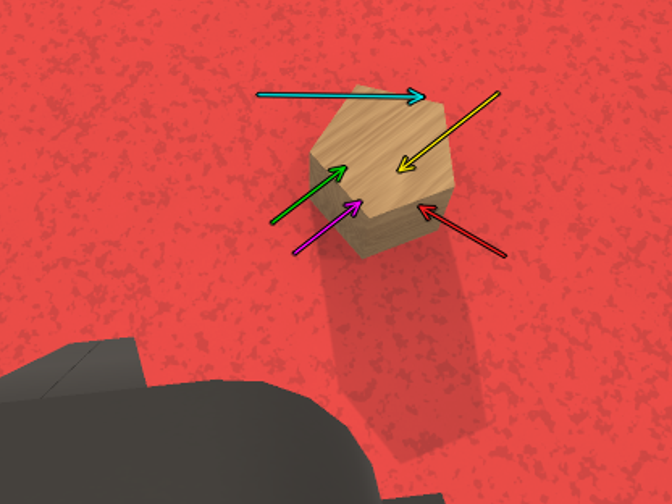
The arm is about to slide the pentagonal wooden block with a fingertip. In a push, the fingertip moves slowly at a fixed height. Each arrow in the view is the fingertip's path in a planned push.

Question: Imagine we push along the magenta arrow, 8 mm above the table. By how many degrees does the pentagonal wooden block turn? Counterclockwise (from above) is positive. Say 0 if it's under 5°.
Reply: 0
